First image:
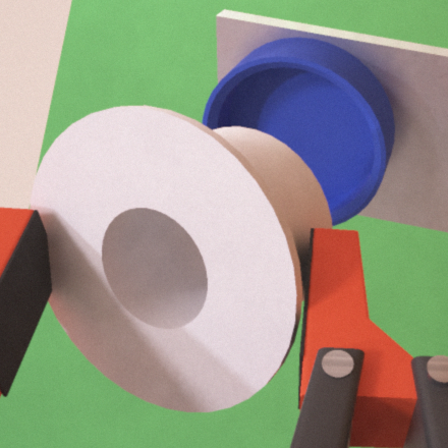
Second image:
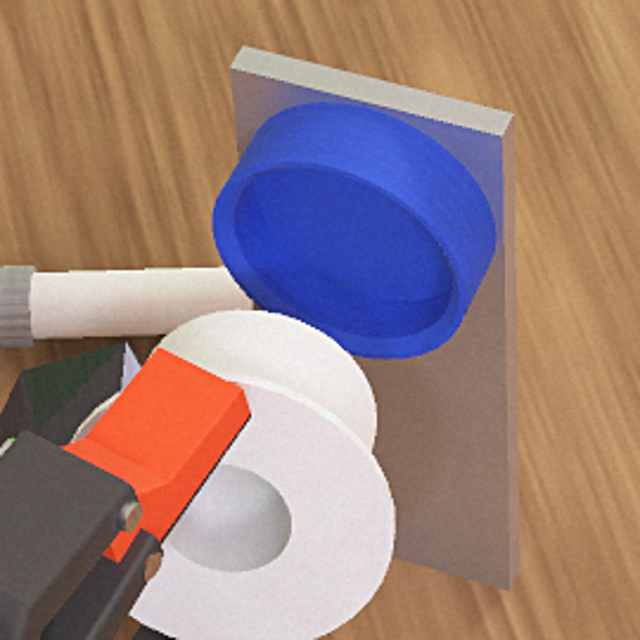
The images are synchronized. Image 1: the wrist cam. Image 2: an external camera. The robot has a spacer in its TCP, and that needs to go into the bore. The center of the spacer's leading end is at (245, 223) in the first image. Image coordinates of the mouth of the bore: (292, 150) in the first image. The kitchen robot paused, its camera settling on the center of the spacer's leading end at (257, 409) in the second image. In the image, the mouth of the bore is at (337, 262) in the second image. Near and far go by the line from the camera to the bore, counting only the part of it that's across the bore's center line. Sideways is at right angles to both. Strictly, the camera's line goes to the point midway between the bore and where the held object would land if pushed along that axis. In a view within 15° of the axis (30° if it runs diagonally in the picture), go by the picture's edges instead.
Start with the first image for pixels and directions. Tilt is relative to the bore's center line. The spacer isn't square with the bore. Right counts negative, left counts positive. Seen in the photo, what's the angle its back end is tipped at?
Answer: 18°
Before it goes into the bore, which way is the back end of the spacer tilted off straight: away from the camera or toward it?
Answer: The back end is tilted 6° toward the camera.
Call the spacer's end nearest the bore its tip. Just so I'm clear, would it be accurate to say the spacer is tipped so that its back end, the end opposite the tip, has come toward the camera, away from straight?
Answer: Yes
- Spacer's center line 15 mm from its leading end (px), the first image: (201, 245)
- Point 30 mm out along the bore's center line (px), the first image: (253, 212)
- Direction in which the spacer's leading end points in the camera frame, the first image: [0.35, -0.30, 0.89]
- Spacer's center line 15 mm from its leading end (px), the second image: (240, 465)
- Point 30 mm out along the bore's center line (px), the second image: (268, 389)
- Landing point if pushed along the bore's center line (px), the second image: (337, 262)
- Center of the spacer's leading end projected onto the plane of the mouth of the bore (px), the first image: (291, 150)
